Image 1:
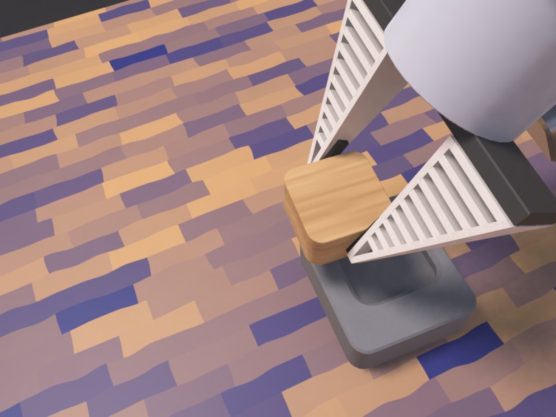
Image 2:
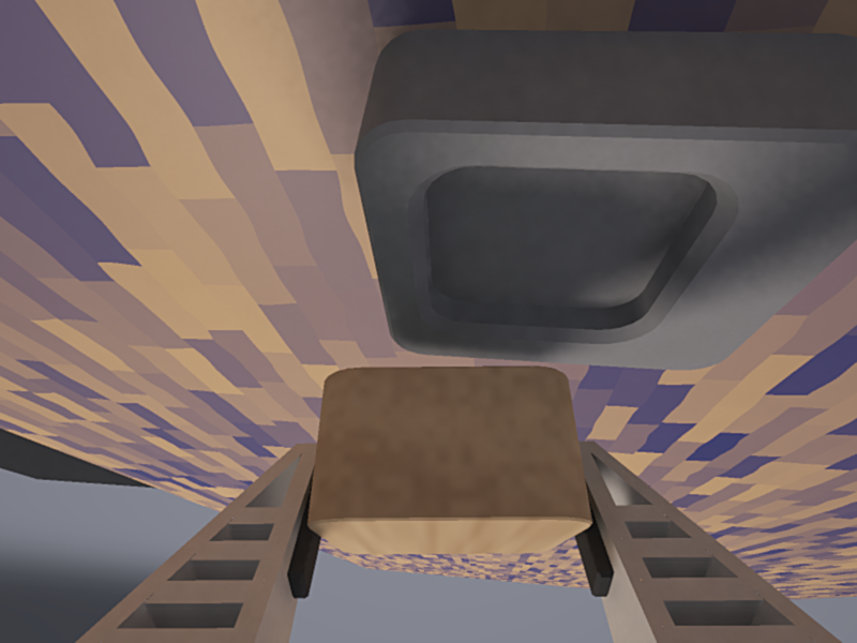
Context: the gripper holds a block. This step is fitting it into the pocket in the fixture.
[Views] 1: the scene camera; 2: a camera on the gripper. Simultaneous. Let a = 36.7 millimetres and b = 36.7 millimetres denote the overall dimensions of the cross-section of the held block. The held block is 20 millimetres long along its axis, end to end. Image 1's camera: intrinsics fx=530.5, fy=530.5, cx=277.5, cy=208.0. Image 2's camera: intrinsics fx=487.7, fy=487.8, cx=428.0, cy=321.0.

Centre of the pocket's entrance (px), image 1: [383, 254]
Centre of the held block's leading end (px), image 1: [334, 219]
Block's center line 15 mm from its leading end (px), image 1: [337, 201]
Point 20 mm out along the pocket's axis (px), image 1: [388, 230]
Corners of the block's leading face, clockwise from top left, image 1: [280, 197], [355, 174], [391, 242], [310, 269]
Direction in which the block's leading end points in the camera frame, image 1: [0.00, 0.51, 0.86]
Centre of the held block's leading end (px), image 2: [444, 412]
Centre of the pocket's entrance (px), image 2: [549, 274]
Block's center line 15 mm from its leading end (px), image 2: [446, 503]
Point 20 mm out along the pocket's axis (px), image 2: [554, 393]
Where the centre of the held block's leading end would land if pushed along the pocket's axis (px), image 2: [450, 326]
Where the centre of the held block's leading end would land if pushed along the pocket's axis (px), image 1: [332, 240]

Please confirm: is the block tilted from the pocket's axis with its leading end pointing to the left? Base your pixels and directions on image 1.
Yes

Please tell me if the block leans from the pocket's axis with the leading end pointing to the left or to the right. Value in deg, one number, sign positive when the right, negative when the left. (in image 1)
-3.3

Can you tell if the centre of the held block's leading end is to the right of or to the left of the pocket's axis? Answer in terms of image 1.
Left

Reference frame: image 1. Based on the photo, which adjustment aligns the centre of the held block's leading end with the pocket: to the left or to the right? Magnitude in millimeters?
23 mm right

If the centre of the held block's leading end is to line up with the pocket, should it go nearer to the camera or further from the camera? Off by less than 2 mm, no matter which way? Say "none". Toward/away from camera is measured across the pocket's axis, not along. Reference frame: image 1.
Nearer

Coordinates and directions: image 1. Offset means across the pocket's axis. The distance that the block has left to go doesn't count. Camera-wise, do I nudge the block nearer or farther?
nearer

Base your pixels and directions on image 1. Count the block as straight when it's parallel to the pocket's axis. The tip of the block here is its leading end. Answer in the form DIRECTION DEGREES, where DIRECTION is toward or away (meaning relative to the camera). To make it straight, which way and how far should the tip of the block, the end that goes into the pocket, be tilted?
toward 4.1

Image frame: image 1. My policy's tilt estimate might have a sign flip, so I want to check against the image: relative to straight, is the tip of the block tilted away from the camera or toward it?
The tip is tilted away from the camera.

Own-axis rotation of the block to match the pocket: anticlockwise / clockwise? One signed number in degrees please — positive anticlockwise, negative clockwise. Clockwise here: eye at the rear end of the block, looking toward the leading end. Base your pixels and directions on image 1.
+1.5

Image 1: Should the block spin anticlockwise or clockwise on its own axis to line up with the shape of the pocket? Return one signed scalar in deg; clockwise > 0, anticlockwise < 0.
-1.5
